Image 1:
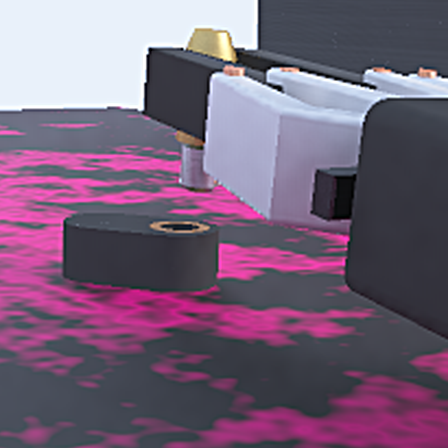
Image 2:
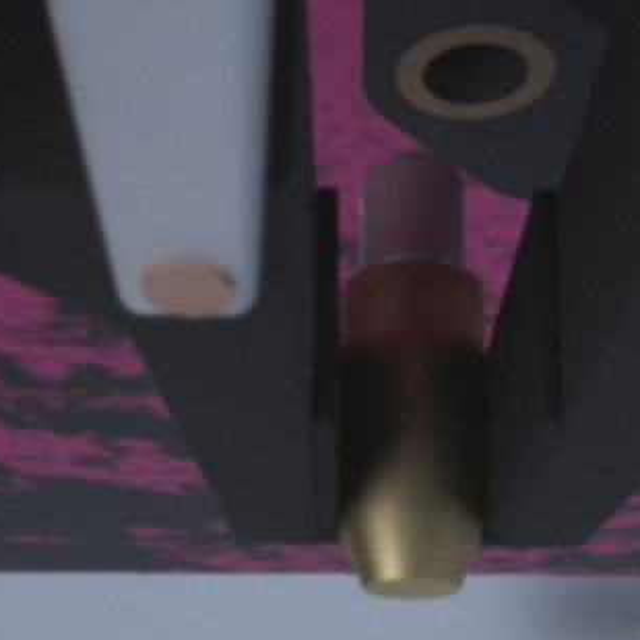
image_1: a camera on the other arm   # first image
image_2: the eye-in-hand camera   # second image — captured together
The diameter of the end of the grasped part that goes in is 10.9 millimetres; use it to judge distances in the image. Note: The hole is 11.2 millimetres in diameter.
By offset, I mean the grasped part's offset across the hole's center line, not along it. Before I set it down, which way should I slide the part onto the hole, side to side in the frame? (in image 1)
Left
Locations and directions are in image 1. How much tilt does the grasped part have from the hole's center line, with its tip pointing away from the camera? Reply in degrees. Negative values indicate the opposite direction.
5
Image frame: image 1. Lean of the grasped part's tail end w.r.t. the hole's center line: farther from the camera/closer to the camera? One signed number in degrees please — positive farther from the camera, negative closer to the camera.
-5
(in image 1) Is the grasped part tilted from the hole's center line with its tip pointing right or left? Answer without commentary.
Left
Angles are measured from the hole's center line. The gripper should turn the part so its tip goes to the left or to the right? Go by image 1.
So the tip goes to the right.
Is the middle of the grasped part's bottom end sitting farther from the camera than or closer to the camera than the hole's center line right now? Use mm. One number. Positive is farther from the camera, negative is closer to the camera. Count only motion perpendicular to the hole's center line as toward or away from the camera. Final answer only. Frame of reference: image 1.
4.4
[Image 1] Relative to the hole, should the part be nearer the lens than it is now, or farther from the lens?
Nearer
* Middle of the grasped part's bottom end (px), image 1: [198, 189]
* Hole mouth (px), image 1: [179, 226]
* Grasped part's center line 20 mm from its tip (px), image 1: [204, 119]
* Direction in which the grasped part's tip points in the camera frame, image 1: [-0.07, 0.97, 0.23]
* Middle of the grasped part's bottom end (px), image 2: [412, 173]
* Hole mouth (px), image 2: [475, 75]
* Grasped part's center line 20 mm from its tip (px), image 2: [411, 350]
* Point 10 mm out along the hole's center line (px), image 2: [474, 166]
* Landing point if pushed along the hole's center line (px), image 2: [413, 81]
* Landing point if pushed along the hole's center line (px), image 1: [196, 224]
